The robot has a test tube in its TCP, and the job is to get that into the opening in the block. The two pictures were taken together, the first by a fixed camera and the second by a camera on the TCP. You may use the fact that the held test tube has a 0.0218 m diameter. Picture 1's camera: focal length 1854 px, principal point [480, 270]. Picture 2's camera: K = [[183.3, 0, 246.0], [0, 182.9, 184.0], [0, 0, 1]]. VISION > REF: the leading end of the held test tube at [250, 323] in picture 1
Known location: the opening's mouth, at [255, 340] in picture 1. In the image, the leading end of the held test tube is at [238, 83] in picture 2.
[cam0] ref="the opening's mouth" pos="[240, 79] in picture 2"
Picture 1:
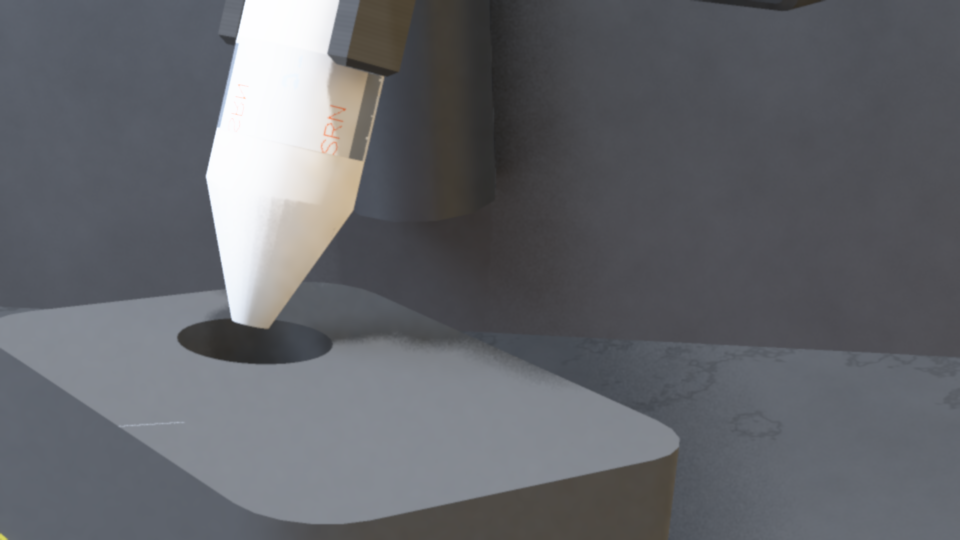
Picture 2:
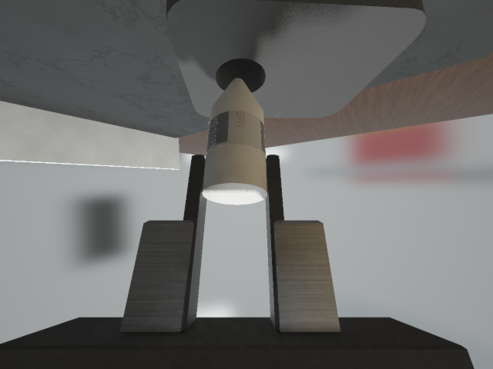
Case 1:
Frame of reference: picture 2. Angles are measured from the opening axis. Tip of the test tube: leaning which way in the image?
Right
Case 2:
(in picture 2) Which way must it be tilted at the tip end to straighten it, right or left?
left
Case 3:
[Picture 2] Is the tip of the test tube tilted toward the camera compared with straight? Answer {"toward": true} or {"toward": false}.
{"toward": false}
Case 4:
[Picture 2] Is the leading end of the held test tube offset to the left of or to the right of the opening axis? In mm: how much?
1.3 mm left
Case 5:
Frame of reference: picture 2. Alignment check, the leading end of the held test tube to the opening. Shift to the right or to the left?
right
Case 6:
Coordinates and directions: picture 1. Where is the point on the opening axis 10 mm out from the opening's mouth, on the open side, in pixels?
[259, 274]
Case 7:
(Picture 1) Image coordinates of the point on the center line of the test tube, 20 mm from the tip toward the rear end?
[280, 190]
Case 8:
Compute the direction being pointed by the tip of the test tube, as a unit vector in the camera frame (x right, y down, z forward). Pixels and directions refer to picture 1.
[-0.23, 0.97, 0.05]
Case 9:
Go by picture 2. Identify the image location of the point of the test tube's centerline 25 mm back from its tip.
[236, 127]
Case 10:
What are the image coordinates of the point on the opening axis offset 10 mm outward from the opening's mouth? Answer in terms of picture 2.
[241, 99]
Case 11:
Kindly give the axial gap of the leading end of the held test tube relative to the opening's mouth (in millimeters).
2.1
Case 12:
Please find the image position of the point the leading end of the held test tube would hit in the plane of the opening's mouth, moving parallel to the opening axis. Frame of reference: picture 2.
[237, 79]
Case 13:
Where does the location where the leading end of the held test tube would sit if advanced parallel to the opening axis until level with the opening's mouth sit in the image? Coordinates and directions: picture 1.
[249, 337]
